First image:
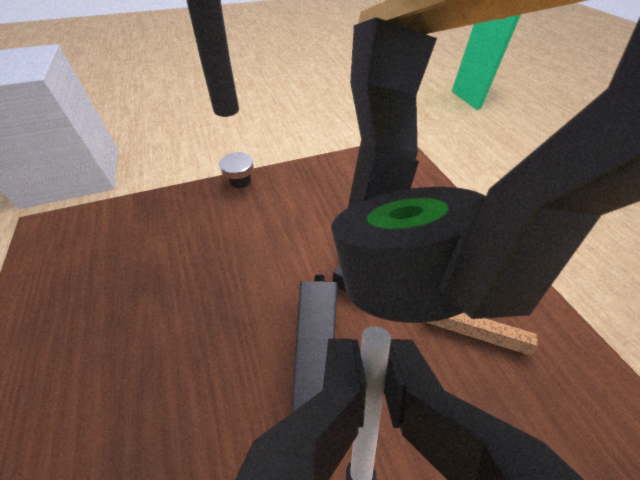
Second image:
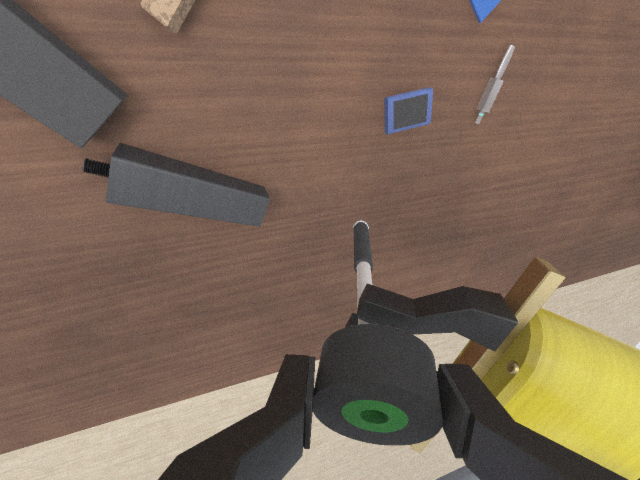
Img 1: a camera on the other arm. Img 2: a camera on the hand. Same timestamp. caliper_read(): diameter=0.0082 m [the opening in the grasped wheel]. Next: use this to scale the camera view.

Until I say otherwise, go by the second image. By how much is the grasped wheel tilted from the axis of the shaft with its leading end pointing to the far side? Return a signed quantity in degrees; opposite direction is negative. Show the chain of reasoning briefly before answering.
If it were straight, the grasped wheel would be seen about 44° from end-on
It's seen about 57° from end-on
Its rear end leans 57 - 44 = 13° to the far side, so its leading end points to the near side
So: -13
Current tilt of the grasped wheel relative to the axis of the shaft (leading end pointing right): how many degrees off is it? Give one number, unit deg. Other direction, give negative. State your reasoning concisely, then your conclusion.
Leading end at (376, 358)
10 mm back along its center line: (375, 386)
If it were straight, that would be at (378, 382)
The difference has a component of 3.7 px left
At about 3.27 px/mm, that's 3.7 / 3.27 = 1.1 mm
Its rear end leans asin(1.1 / 10) = 6° that way, so its leading end points right
So: +6
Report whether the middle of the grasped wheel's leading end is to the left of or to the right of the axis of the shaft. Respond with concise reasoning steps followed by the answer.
Leading end at (376, 358), shaft at (368, 342)
Gap along the axis ≈ 17.7 mm
Pushed straight on, it lands at (373, 324)
Its miss has a component of 6.1 px right
Scale that way ≈ 2.56 px/mm
Offset = 6.1 / 2.56 = 2.4 mm
So: right
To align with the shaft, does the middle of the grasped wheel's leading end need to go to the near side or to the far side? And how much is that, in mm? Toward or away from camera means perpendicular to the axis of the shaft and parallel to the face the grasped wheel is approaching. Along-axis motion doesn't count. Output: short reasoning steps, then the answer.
The second image: leading end at (376, 358), shaft at (368, 342)
The first image: leading end at (414, 278), shaft at (376, 335)
Let g be the gap along the axis, d the offset away from the second image's camera, and s the offset to the right in the second image
s ≈ 2.4 mm
In the second image it looks 5.0 mm out along the axis: 0.66 g + 0.75 d - 0.01 s = 5.0
In the first image it looks 16.2 mm out along the axis: 0.77 g - 0.42 d - 0.48 s = 16.2
Solving: g = 17.7 mm, d = -8.9 mm
So: far side, 8.9 mm
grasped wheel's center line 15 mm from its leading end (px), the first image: (407, 227)
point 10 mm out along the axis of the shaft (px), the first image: (379, 306)
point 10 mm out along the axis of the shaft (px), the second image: (369, 361)
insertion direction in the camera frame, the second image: [0.09, -0.40, 0.91]
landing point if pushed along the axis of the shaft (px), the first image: (406, 331)
